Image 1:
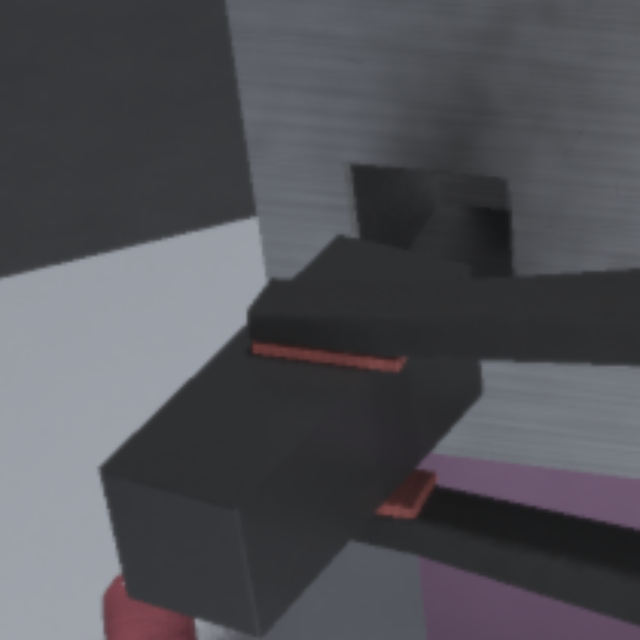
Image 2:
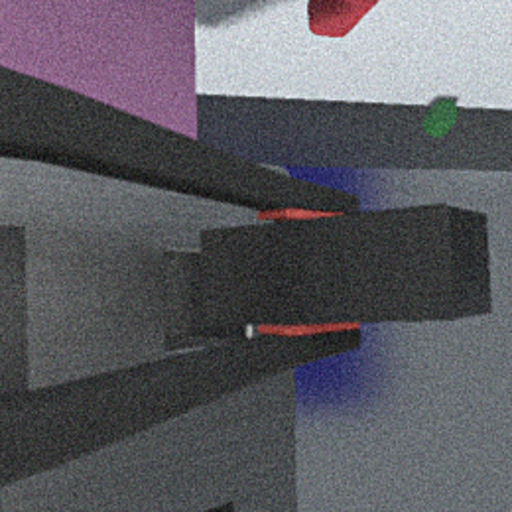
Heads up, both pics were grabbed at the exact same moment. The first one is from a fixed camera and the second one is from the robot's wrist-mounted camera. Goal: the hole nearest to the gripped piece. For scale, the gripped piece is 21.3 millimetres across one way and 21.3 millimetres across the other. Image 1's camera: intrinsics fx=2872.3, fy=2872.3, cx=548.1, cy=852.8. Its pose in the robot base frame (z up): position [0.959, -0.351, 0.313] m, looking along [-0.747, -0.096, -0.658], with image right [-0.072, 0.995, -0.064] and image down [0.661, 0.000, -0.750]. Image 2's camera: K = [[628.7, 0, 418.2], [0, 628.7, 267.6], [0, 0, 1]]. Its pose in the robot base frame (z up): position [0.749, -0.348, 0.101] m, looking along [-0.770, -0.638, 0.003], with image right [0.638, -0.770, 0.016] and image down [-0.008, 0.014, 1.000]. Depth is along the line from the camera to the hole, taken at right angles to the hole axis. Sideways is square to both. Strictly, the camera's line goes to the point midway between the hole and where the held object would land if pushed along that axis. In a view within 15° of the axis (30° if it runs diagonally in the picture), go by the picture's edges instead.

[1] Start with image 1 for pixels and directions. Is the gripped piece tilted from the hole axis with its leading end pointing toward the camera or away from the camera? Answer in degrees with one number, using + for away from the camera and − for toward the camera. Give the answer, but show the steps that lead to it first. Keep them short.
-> Leading end at [413, 312]
50 mm back along its center line: [221, 511]
If it were straight, that would be at [283, 509]
The difference has a component of 40.3 px away from the camera
At about 5.68 px/mm, that's 40.3 / 5.68 = 7.1 mm
Its back end leans asin(7.1 / 50) = 8° that way, so its leading end points toward the camera
So: -8
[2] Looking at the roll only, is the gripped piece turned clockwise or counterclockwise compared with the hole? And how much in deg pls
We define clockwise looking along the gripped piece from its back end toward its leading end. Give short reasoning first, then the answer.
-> Across its leading end, its midline runs from [351, 297] to [475, 328]
Matched to the hole, that would run from [351, 298] to [475, 327]
So it's rolled about 1° clockwise
So: Clockwise, 1°
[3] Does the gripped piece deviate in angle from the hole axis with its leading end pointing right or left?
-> Right
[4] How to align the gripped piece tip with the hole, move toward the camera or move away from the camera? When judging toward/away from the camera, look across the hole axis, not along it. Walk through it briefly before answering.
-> Image 1: leading end at [413, 312], hole at [432, 248]
Image 2: leading end at [234, 277], hole at [210, 298]
Let g be the gap along the axis, d the offset away from image 1's camera, and s the offset to the right in image 1
s ≈ 2.7 mm
In image 1 it looks 9.0 mm out along the axis: 0.59 g + 0.81 d = 9.0
In image 2 it looks -5.1 mm across the axis (down is positive): -0.87 d - 0.49 s = -5.1
Solving: g = 9.3 mm, d = 4.3 mm
So: Toward
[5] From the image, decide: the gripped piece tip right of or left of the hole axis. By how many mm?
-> Right, 2.7 mm
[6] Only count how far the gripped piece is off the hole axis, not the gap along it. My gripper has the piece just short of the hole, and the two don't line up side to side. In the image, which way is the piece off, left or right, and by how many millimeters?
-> Right, 2.7 mm
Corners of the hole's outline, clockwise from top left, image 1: [348, 167], [503, 182], [515, 327], [365, 311]
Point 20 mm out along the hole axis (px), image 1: [384, 320]
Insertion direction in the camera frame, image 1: [0.30, -0.64, 0.70]
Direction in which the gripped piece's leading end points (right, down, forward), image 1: [0.47, -0.64, 0.61]
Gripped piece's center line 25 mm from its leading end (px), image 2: [321, 272]
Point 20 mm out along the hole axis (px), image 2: [263, 300]
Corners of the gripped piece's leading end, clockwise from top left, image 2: [200, 232], [261, 236], [264, 318], [203, 324]
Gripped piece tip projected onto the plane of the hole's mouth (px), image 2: [210, 278]
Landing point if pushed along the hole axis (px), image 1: [434, 280]
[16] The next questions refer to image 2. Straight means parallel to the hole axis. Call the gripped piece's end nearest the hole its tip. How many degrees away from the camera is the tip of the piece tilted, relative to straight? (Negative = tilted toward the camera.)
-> -11°
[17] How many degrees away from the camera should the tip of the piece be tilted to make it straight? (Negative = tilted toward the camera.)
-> 11°
